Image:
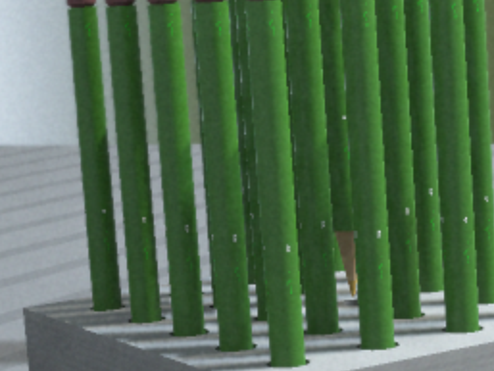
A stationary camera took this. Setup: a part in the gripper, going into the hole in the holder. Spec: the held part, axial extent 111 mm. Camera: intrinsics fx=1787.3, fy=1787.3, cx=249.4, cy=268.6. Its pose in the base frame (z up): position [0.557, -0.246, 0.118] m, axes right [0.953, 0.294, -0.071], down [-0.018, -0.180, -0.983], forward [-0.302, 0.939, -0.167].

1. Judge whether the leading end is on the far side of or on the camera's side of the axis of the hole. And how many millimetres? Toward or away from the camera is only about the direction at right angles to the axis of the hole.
Hard to tell from this view: somewhere between 1 mm to the far side and 13 mm to the far side. A closer look or another angle would help.
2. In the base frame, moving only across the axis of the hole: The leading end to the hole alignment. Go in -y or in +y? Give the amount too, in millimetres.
-y, 3 mm
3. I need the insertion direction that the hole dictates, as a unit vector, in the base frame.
[0.00, 0.00, -1.00]
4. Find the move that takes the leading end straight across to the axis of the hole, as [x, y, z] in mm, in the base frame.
[0.6, -2.8, 0.0]
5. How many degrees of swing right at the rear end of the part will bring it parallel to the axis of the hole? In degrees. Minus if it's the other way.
1
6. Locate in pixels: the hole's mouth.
[353, 303]
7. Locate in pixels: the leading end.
[353, 296]
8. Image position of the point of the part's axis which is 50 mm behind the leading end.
[336, 104]
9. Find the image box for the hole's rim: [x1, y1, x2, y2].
[334, 299, 372, 306]
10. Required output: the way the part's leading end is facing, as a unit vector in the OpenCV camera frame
[0.10, 0.98, 0.18]
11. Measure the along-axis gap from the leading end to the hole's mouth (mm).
1 mm
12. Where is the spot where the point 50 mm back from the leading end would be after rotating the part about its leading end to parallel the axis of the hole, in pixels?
[341, 104]
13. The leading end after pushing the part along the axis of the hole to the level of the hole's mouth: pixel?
[353, 300]
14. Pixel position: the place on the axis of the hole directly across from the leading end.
[352, 298]
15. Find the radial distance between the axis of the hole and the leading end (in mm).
3 mm
